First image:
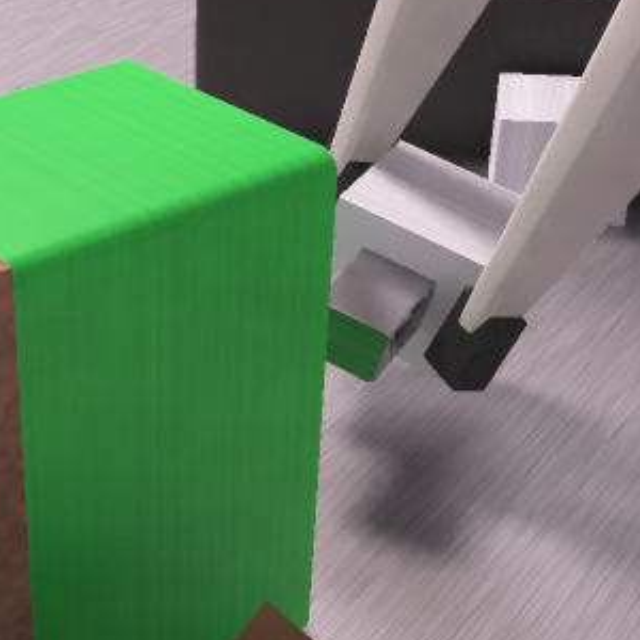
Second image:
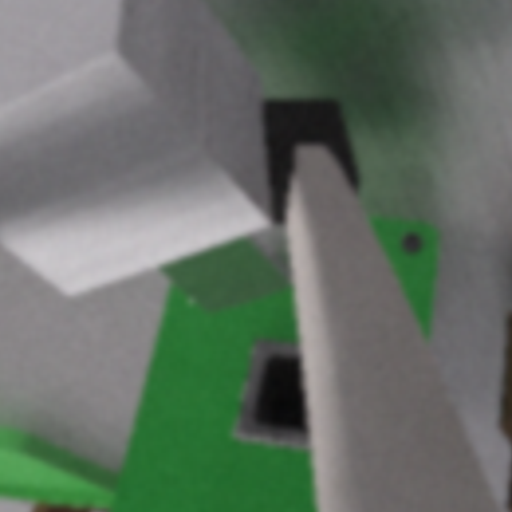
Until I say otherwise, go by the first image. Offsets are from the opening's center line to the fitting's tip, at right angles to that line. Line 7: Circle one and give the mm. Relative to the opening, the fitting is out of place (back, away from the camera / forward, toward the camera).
Back, away from the camera, 12 mm
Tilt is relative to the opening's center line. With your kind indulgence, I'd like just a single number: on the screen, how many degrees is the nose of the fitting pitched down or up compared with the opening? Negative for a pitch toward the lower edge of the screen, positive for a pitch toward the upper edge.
-14°
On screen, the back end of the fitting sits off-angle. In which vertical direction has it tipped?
Up
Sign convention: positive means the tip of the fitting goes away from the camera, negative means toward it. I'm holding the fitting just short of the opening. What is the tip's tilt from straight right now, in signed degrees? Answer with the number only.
-20
